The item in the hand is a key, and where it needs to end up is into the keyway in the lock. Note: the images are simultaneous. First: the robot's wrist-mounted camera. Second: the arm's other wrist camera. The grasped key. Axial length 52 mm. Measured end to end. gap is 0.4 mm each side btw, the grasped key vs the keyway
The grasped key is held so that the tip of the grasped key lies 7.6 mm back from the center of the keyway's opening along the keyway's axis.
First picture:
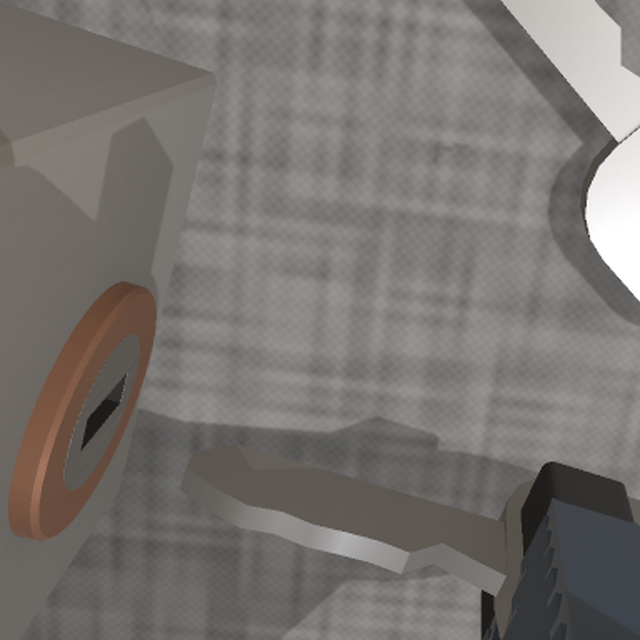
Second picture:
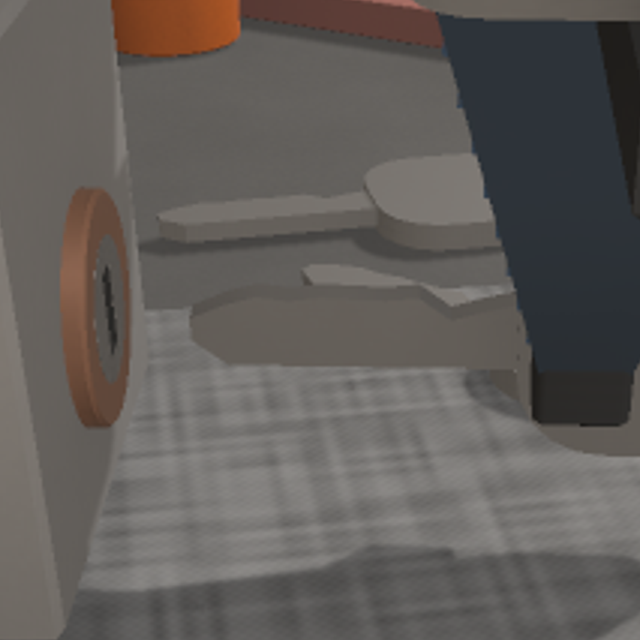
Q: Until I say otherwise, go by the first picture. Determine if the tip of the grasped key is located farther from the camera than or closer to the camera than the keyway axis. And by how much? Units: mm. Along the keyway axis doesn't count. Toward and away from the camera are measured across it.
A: Farther, 2 mm
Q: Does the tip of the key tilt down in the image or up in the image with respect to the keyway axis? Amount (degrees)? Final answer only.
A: Up, 0.9 degrees
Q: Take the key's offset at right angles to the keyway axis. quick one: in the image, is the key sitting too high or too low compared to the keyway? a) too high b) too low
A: b
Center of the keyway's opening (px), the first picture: (104, 410)
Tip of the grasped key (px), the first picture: (187, 470)
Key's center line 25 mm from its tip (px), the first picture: (469, 551)
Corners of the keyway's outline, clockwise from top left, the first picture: (127, 371), (120, 402), (79, 453), (86, 418)
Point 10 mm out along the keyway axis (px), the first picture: (225, 443)
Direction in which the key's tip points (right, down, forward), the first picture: [-0.94, -0.32, -0.13]
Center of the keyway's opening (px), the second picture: (109, 309)
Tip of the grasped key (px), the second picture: (192, 322)
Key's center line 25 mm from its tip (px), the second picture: (484, 327)
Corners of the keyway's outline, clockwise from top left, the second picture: (107, 261), (117, 340), (111, 357), (101, 276)
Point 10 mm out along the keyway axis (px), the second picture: (224, 310)
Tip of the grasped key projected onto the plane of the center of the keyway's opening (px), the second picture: (102, 321)
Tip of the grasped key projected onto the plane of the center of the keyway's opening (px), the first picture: (94, 446)
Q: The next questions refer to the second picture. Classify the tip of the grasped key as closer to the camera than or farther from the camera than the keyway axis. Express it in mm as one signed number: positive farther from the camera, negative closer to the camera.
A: -3
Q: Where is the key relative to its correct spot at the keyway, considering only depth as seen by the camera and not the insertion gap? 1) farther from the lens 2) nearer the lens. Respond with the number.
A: 2
